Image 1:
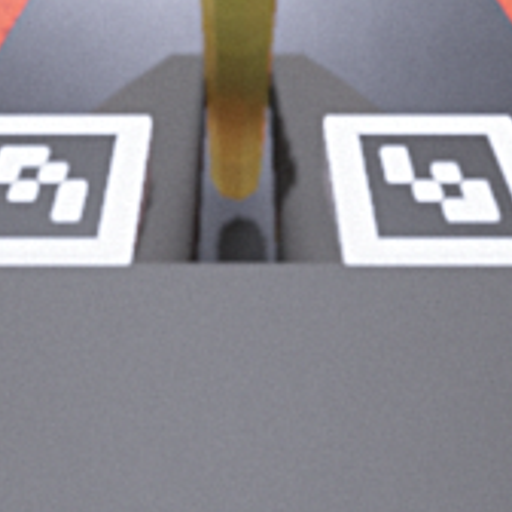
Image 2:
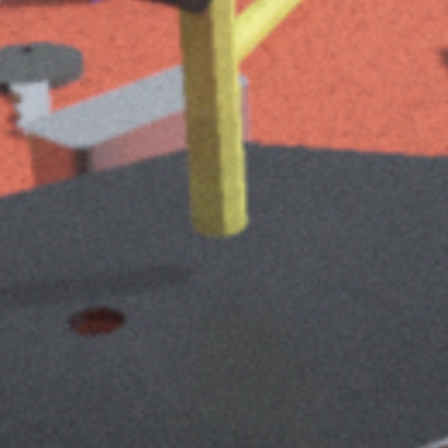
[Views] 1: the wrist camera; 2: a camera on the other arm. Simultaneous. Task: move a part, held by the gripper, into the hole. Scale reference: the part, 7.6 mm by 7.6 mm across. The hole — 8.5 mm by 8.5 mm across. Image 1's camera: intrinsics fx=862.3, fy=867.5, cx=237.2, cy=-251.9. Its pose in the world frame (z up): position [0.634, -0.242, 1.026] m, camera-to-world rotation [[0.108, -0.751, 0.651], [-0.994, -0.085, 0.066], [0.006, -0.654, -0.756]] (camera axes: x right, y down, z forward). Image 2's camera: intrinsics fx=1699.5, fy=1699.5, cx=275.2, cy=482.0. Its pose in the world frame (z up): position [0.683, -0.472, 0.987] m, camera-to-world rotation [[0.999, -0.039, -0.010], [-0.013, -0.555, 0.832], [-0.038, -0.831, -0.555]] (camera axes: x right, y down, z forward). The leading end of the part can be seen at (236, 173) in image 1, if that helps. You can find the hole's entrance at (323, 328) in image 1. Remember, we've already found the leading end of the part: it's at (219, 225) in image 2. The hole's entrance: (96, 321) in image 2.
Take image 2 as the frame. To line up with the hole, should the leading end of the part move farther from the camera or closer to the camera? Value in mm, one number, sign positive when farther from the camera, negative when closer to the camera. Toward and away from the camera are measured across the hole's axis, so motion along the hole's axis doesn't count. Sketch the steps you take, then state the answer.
Leading end at (219, 225), hole at (96, 321)
Gap along the axis ≈ 7.2 mm
Pushed straight in, it lands at (222, 269)
Its miss has a component of 42.3 px farther from the camera
Scale that way ≈ 3.08 px/mm
Offset = 42.3 / 3.08 = 13.7 mm
Answer: -13.7
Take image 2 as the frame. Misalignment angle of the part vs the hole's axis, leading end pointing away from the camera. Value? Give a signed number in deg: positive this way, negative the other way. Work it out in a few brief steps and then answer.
Leading end at (219, 225)
30 mm back along its center line: (207, 30)
If it were straight, that would be at (207, 30)
The difference has a component of 0.0 px farther from the camera
At about 2.38 px/mm, that's 0.0 / 2.38 = 0.0 mm
Its top leans asin(0.0 / 30) = 0° that way
Answer: 0
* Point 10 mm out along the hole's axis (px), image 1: (329, 317)
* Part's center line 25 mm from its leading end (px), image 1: (237, 122)
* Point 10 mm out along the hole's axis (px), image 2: (89, 259)
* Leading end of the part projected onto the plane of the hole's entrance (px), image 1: (236, 186)
